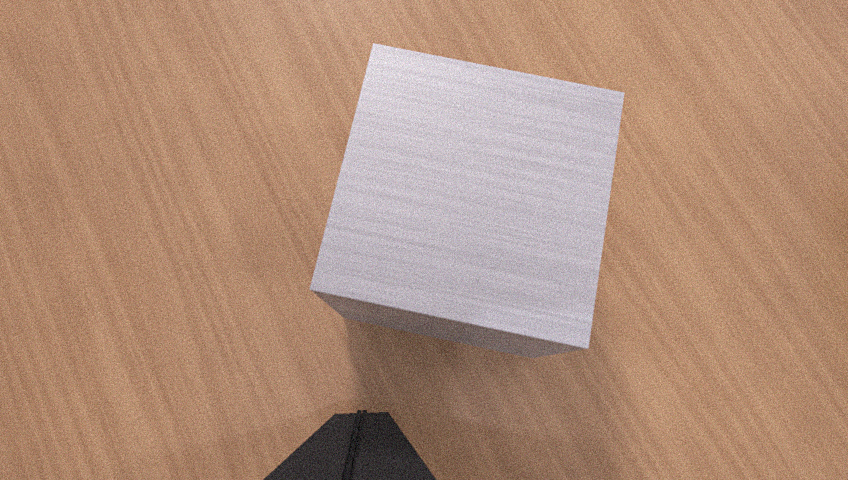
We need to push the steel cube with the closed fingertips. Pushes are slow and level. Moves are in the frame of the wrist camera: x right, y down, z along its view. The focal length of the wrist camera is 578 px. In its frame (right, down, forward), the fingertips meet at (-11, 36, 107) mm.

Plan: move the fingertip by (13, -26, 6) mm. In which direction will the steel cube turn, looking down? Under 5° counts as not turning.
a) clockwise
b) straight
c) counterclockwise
b
